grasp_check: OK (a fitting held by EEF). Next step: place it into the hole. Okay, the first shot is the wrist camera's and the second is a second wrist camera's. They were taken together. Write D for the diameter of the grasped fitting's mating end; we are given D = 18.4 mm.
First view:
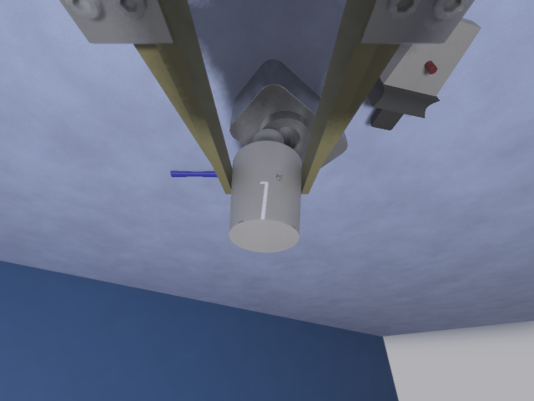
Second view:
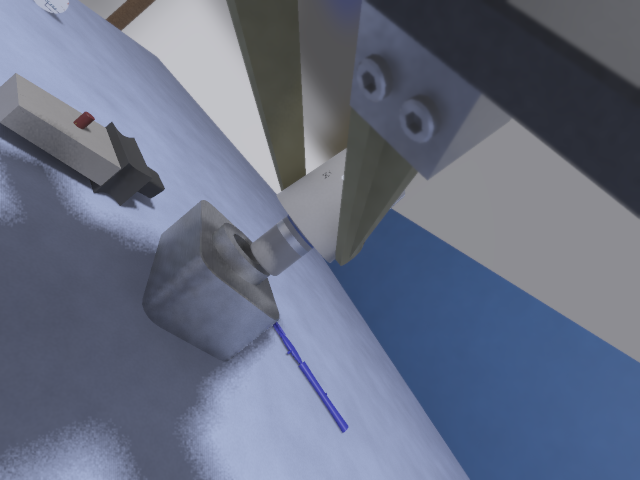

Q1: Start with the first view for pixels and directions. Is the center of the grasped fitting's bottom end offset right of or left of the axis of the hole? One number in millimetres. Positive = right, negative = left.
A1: -10
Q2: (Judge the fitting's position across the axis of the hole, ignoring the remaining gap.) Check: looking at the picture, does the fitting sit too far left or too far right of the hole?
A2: Too far left
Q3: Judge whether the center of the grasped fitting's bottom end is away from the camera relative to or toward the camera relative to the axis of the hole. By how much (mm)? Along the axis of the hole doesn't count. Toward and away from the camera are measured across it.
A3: 3 mm toward
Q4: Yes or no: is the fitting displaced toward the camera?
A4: Yes
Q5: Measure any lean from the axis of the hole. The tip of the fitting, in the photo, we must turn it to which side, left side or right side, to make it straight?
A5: left
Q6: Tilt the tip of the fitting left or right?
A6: Left
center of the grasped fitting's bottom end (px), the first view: (268,140)
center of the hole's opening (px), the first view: (284,139)
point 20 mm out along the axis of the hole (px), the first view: (285,163)
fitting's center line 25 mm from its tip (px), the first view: (267,170)
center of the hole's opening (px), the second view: (248,248)
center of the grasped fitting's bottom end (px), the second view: (263,260)
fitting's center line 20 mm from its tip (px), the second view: (298,233)
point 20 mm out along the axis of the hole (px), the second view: (281,221)
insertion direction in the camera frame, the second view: [-0.77, 0.64, 0.04]
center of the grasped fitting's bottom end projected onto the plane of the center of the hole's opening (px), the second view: (258,264)
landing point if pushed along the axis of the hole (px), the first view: (268,137)
